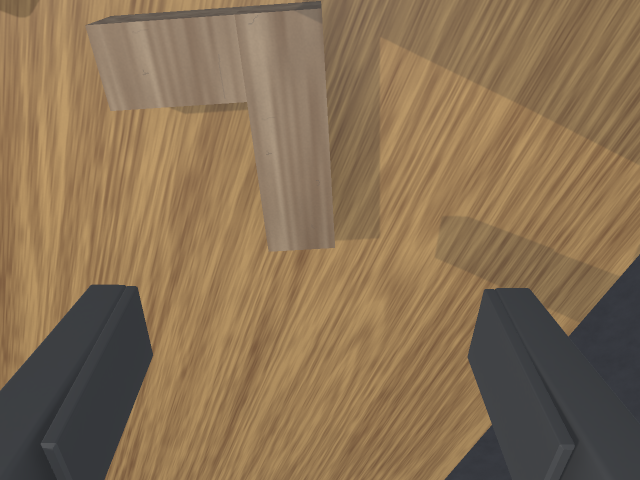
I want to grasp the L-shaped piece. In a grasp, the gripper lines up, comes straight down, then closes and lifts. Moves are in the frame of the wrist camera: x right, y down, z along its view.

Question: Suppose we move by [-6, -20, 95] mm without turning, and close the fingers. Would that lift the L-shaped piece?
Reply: Yes
